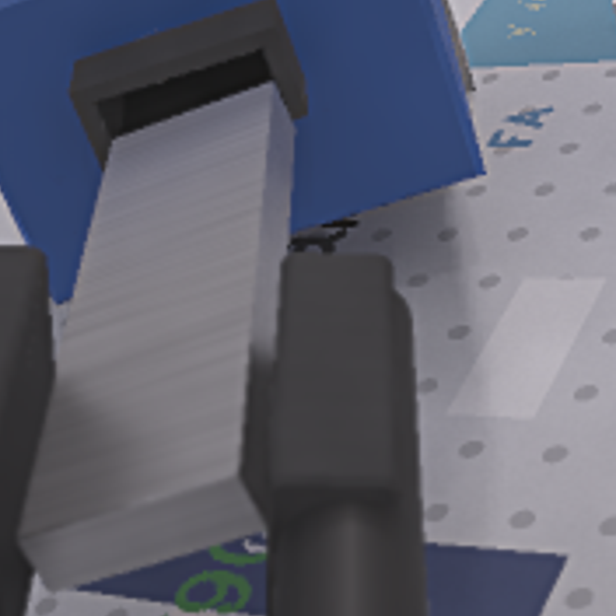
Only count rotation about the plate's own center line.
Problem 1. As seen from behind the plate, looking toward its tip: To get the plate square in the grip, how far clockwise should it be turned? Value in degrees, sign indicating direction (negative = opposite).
23

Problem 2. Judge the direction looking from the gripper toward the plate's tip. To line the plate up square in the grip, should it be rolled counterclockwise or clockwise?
Clockwise

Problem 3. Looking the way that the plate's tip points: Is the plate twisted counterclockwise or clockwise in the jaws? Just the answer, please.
Counterclockwise
